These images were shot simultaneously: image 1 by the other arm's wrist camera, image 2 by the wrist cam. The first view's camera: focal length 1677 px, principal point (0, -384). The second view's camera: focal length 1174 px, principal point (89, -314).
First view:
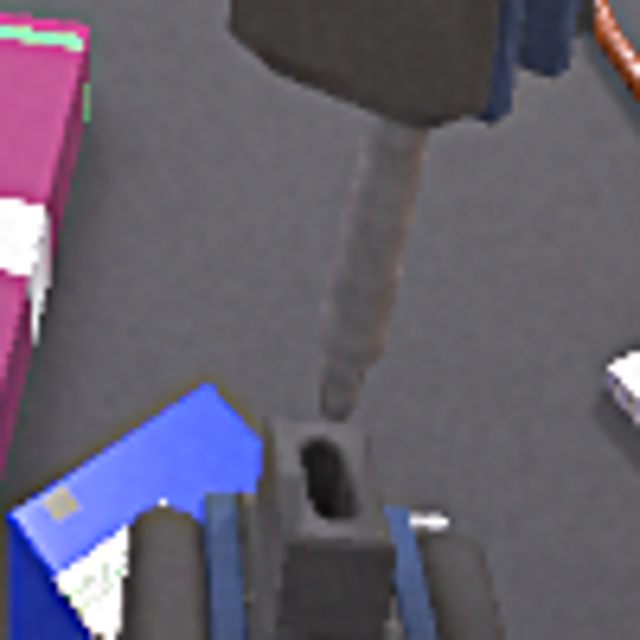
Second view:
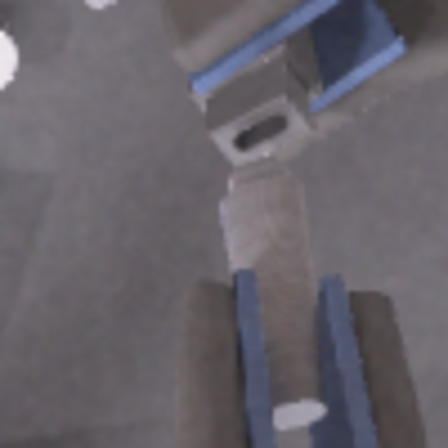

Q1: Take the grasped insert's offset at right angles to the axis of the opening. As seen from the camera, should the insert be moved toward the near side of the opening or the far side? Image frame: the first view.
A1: near
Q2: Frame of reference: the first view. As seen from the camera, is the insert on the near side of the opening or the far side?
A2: far
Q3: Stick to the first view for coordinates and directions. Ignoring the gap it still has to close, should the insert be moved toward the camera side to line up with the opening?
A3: Yes
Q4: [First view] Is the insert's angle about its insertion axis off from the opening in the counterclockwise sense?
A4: No.
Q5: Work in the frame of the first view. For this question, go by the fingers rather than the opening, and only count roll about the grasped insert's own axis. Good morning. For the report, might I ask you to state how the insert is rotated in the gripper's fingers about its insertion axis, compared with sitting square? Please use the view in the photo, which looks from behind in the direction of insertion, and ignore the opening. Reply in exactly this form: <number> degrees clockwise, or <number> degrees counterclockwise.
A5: 23 degrees counterclockwise
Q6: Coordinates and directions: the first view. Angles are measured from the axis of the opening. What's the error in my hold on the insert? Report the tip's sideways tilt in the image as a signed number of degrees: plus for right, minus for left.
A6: -5°
